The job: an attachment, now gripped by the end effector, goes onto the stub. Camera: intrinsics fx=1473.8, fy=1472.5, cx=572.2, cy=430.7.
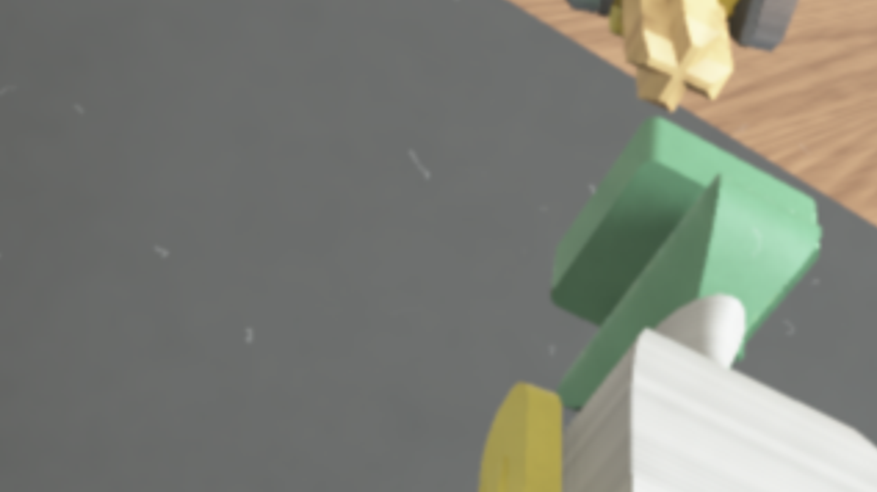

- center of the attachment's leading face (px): (683, 228)
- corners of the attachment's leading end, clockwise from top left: (650, 110), (820, 202), (712, 332), (551, 253)
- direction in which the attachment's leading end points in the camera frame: [0.07, -0.68, 0.73]
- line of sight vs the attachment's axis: 35°
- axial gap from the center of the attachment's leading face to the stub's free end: 22.7 mm
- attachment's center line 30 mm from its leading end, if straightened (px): (701, 432)
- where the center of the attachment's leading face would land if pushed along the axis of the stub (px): (672, 108)
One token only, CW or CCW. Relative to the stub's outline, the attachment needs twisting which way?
CCW
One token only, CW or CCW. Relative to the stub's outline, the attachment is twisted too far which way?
CW
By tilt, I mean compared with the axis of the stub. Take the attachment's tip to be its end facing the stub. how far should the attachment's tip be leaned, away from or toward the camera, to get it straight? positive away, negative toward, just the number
-2°
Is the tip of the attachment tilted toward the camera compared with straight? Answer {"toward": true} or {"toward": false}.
{"toward": false}
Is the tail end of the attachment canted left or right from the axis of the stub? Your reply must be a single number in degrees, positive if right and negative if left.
-4
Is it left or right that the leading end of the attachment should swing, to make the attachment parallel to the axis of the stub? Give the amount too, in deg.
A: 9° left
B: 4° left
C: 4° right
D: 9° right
B
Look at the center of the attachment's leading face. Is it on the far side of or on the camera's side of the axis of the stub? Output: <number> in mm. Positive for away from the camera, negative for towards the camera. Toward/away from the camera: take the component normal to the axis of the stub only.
4.3
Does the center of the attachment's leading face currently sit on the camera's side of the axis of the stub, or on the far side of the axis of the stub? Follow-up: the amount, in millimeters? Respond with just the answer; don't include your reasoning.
far side, 4.3 mm
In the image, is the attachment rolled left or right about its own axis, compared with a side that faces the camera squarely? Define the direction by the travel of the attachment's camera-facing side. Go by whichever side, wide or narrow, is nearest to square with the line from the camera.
right
